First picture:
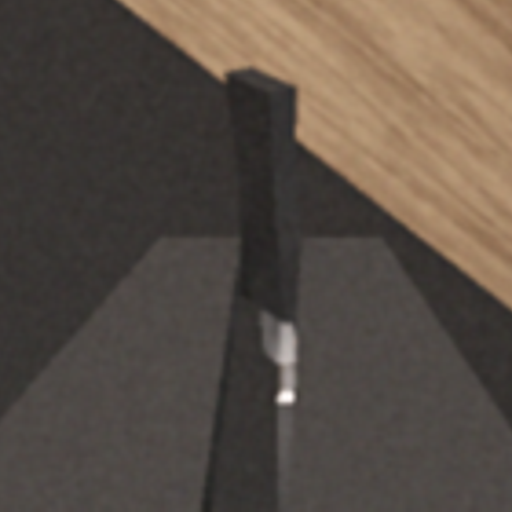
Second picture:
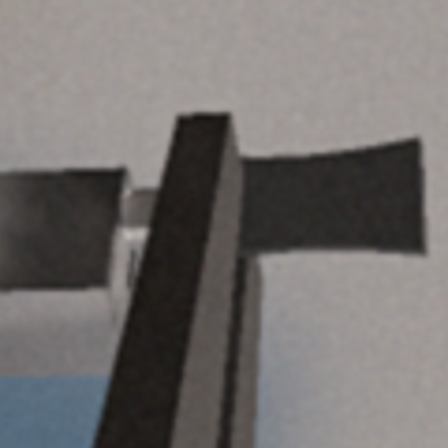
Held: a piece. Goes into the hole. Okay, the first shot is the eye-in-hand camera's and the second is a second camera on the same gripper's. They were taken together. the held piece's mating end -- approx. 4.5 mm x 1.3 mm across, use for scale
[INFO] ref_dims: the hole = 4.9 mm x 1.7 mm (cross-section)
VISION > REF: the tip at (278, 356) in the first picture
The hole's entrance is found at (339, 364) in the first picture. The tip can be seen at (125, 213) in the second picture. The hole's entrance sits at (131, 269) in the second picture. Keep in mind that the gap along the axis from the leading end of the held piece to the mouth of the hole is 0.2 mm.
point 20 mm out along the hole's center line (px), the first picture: (339, 138)
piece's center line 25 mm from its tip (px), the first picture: (260, 79)
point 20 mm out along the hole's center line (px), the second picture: (367, 262)
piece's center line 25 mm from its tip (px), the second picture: (423, 196)
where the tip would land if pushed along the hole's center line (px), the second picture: (122, 213)
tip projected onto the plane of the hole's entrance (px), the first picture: (278, 359)
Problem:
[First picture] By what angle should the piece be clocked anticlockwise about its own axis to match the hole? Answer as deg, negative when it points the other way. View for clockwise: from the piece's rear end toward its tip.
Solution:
-29
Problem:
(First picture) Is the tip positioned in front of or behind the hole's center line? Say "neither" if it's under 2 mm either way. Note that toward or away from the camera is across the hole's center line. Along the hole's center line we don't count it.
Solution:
neither
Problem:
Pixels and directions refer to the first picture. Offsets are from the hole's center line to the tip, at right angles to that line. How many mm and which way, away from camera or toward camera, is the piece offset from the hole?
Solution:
1 mm away from the camera.
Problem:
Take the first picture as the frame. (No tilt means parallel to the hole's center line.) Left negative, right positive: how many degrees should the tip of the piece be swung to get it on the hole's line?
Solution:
-4°
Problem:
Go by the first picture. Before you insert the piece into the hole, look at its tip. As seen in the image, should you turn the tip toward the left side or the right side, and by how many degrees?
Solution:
The left side, 4 degrees
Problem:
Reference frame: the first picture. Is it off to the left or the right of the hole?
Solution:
left
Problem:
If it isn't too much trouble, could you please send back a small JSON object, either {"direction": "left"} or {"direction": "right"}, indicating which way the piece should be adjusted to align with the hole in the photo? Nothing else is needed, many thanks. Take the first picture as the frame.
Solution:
{"direction": "right"}
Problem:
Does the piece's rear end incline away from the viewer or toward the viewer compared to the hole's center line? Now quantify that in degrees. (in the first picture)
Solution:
toward, 2°
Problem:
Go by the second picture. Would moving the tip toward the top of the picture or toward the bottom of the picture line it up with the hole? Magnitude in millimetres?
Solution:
down, 5 mm
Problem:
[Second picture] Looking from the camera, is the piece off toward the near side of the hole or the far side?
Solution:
Near side
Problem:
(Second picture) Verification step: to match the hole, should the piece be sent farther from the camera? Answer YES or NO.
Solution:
YES
